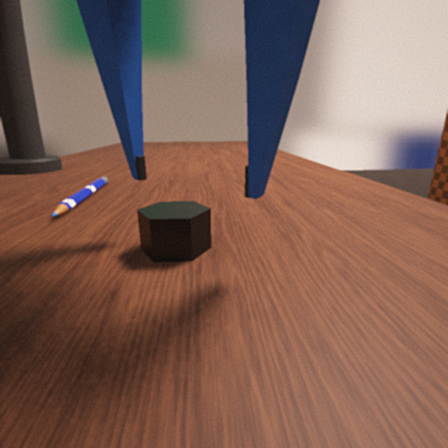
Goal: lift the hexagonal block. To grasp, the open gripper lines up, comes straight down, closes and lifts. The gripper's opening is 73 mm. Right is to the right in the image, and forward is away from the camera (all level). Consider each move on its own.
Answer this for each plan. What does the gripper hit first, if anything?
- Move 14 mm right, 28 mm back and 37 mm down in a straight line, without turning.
The hexagonal block
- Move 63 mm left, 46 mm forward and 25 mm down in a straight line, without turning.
The hexagonal block
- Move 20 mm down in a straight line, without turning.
Nothing
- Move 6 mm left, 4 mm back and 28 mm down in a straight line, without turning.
Nothing
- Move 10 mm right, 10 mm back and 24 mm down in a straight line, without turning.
The hexagonal block
